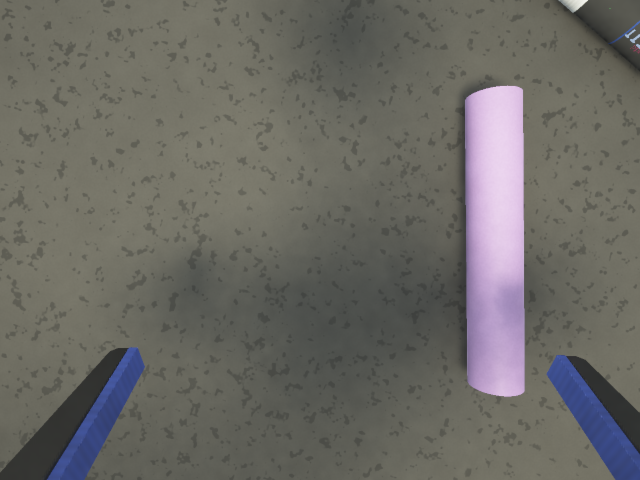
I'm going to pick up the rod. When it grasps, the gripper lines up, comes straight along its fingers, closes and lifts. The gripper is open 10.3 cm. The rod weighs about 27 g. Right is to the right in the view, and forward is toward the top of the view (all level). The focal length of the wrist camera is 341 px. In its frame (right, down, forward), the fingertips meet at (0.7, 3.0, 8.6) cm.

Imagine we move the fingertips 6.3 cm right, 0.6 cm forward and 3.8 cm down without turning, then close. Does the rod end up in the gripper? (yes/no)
yes

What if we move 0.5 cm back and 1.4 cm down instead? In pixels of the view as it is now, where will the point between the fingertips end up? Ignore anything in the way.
(342, 358)

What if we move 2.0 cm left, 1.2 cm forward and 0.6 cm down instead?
(269, 306)
